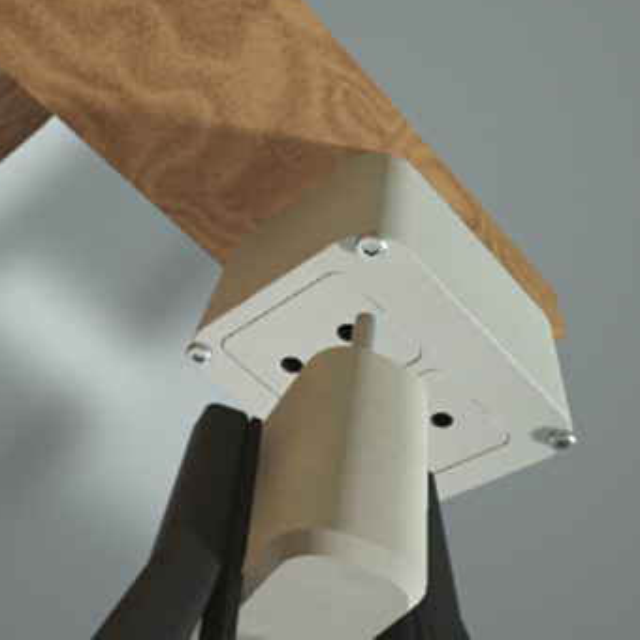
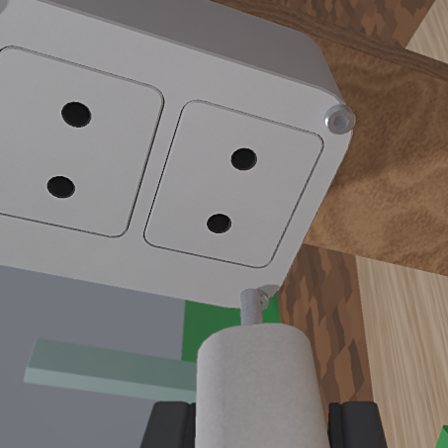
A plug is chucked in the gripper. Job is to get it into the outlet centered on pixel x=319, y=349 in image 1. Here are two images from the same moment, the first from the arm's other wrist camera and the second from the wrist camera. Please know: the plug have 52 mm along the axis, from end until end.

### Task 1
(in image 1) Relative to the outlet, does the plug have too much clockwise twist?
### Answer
No.
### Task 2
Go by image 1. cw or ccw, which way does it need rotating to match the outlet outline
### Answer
cw
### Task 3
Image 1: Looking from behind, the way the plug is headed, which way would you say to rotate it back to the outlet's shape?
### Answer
Clockwise.
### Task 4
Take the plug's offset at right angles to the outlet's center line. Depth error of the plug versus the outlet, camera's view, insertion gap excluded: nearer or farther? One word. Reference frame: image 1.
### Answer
nearer
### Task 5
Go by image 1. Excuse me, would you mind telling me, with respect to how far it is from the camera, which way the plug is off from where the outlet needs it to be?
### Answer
Too near the camera
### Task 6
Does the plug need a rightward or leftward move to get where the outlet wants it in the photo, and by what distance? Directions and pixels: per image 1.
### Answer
Leftward, 5.2 mm
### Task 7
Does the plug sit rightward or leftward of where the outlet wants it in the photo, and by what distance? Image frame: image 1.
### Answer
Rightward, 5.2 mm
